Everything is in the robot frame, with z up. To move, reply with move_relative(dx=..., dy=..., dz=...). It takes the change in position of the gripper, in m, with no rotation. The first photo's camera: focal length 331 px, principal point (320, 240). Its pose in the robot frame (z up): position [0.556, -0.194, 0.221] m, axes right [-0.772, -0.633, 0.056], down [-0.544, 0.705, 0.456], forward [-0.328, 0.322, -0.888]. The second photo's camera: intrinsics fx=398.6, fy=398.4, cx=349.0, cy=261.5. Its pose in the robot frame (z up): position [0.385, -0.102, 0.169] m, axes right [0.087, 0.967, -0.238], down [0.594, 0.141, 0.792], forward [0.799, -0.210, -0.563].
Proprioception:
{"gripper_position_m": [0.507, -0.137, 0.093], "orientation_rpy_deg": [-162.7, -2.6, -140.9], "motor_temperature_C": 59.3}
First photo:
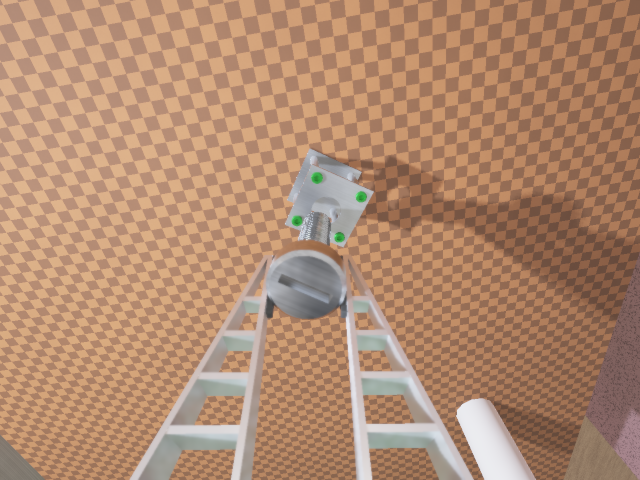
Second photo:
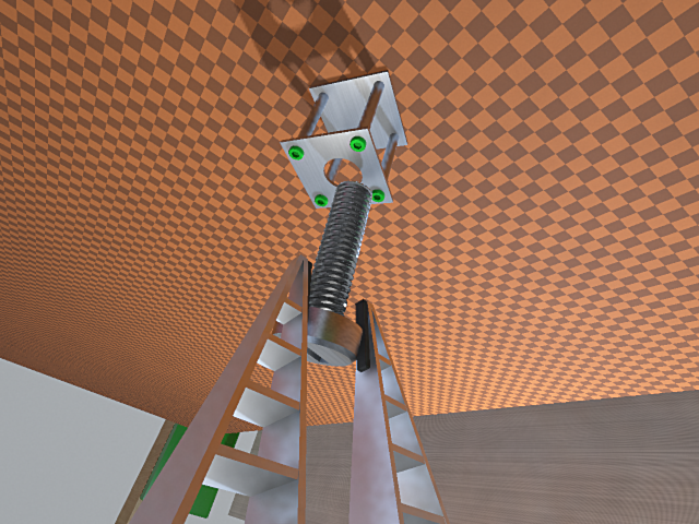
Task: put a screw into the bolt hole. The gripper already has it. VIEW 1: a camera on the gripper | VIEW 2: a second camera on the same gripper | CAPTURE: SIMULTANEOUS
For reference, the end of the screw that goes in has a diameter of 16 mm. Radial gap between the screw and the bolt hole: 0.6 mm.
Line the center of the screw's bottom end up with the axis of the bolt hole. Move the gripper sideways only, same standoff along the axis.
move_relative(dx=-0.002, dy=-0.007, dz=0.000)
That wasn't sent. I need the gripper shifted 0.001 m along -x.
move_relative(dx=-0.001, dy=0.000, dz=0.000)
